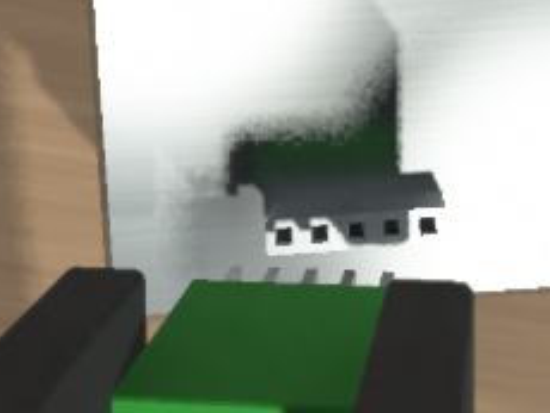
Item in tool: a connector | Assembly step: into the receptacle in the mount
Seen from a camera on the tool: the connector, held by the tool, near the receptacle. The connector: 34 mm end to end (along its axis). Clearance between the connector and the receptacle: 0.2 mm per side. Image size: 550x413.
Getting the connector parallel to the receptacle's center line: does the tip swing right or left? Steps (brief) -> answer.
Tip at [312, 274]
30 mm back along its center line: [252, 408]
If it were straight, that would be at [279, 401]
The difference has a component of 25.4 px left
At about 9.79 px/mm, that's 25.4 / 9.79 = 2.6 mm
Its tail end leans asin(2.6 / 30) = 5° that way, so its tip points right
So: Left
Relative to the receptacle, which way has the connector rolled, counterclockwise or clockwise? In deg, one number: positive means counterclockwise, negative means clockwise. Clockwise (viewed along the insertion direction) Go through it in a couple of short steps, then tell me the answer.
Across its tip, its midline runs from [231, 271] to [394, 277]
Matched to the receptacle, that would run from [232, 276] to [393, 272]
So it's rolled about 4° clockwise
So: -4
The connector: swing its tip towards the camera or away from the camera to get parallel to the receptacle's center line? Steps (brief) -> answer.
Tip at [312, 274]
30 mm back along its center line: [252, 408]
If it were straight, that would be at [279, 401]
The difference has a component of 13.0 px away from the camera
At about 9.83 px/mm, that's 13.0 / 9.83 = 1.3 mm
Its tail end leans asin(1.3 / 30) = 2° that way, so its tip points towards the camera
So: Away
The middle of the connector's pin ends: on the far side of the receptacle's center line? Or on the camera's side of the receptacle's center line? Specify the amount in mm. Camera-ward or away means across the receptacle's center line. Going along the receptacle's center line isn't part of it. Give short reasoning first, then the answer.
Tip at [312, 274], receptacle at [355, 231]
Gap along the axis ≈ 8.0 mm
Pushed straight in, it lands at [318, 250]
Its miss has a component of 26.2 px away from the camera
Scale that way ≈ 7.12 px/mm
Offset = 26.2 / 7.12 = 3.7 mm
So: 3.7 mm to the far side
